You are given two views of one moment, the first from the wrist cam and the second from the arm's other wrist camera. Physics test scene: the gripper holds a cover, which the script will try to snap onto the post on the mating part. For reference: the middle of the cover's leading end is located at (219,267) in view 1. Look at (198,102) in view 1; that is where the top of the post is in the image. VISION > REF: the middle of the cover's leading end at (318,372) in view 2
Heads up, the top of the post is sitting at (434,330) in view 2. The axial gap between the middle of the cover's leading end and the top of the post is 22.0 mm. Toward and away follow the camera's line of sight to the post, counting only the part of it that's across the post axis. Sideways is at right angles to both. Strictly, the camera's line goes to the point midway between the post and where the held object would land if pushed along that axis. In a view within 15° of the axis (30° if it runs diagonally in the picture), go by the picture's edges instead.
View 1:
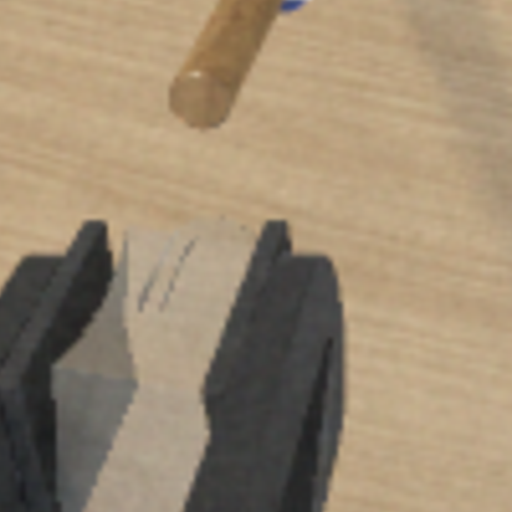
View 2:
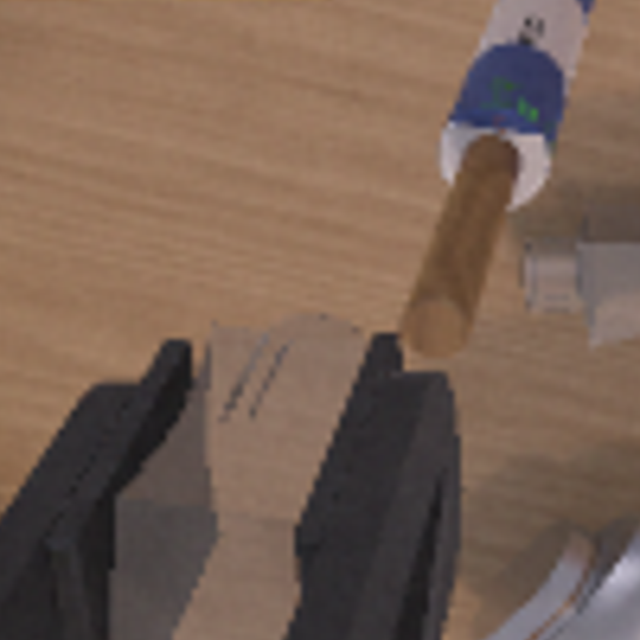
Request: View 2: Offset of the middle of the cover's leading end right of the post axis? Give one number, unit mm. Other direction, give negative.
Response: -9.2
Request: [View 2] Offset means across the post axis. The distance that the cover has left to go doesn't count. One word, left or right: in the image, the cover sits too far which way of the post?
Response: left
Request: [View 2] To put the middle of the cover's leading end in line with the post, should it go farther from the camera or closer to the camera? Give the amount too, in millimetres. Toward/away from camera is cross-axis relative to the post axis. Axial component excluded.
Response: farther, 5.3 mm
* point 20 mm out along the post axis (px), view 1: (155,186)
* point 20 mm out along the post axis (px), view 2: (397,440)
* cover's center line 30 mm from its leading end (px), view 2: (226,581)
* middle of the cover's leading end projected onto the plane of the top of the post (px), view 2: (368,257)
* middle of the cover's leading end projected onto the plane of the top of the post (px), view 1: (260,168)
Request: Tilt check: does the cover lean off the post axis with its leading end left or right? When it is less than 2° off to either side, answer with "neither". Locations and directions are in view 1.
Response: neither
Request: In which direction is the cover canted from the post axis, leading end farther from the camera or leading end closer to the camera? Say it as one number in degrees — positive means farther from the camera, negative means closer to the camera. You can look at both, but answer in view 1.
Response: 0
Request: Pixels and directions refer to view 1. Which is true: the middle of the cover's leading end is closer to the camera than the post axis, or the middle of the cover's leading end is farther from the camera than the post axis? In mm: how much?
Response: farther, 4.5 mm
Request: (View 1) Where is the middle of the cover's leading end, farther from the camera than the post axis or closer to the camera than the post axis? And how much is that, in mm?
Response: farther, 4.5 mm
